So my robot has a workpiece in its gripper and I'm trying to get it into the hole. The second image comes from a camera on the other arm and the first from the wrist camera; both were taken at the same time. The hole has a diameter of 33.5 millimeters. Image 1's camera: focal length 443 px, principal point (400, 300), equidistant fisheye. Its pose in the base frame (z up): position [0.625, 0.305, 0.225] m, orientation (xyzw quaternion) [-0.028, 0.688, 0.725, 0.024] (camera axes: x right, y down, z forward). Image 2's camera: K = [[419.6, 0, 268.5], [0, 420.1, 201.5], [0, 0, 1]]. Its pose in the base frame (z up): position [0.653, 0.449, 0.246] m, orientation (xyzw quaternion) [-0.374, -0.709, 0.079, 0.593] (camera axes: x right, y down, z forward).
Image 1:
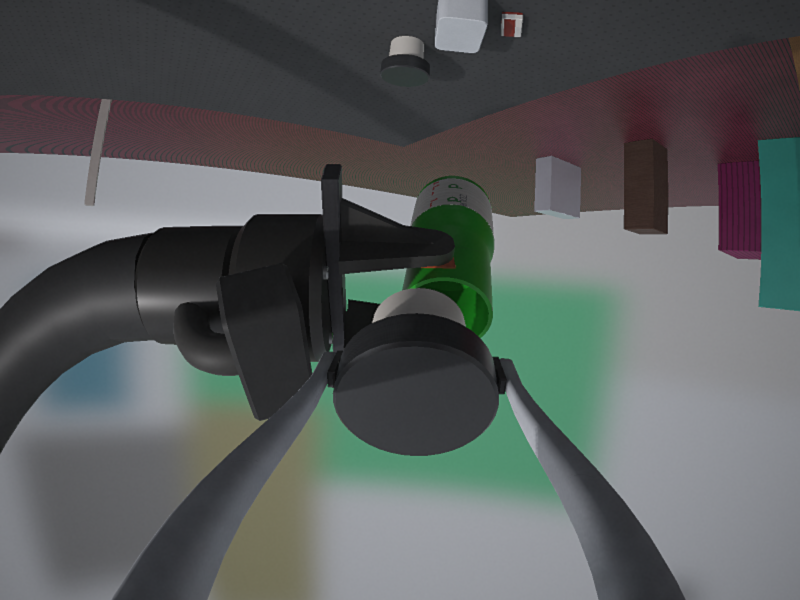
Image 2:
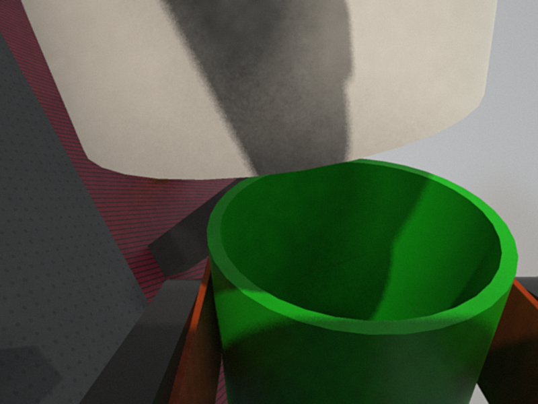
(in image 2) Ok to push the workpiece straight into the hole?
No. Swing the workpiece's back end 7° to the right and 3° toward the viewer, pivoting on its leading end. Move the workpiece 8.3 mm to the right and 10.4 mm away from the viewer. Then guide it straight in.
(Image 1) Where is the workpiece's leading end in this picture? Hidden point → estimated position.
(418, 327)
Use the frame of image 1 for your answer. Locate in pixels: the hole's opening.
(445, 315)
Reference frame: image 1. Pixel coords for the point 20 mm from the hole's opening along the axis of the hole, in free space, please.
(442, 353)
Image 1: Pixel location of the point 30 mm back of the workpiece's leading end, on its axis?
(416, 389)
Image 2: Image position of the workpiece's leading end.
(276, 100)
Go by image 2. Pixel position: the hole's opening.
(353, 219)
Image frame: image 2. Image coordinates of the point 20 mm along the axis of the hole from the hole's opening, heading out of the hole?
(369, 54)
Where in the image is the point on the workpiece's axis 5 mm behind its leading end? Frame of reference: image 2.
(267, 37)
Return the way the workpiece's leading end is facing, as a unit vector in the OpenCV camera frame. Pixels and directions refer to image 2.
[0.14, 0.88, 0.45]
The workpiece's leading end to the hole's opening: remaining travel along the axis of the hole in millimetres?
18.4 mm
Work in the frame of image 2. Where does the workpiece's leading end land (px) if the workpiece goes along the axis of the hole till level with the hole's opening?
(279, 269)
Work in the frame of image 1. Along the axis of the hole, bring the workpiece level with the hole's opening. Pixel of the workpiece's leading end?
(423, 293)
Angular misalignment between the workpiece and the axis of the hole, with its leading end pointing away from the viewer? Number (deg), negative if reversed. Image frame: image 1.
+7
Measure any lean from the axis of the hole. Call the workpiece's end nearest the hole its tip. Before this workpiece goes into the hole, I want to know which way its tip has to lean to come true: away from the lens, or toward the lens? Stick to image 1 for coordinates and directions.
Toward the lens
